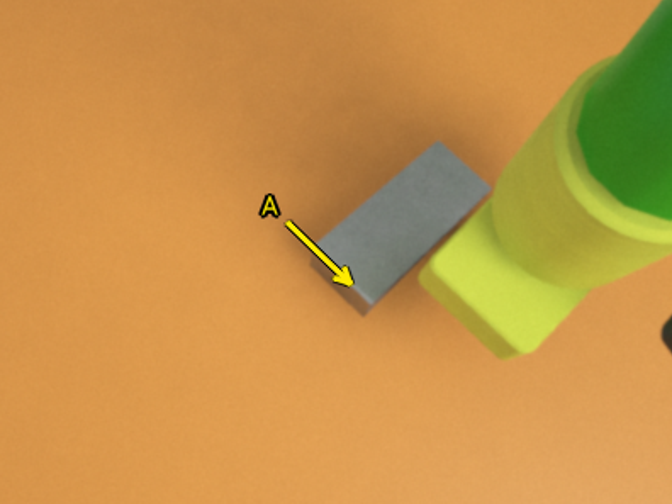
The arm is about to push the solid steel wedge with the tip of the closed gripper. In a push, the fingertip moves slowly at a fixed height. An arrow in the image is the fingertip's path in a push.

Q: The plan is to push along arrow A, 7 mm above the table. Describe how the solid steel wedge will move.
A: It slides, and turns counterclockwise by about 25° (seen from above).
